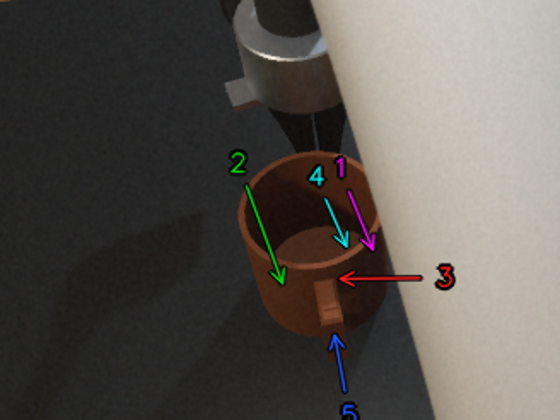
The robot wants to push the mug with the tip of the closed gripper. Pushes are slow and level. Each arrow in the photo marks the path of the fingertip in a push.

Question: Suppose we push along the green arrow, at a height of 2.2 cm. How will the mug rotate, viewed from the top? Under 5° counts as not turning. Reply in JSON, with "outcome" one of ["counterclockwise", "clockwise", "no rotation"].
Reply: {"outcome": "counterclockwise"}
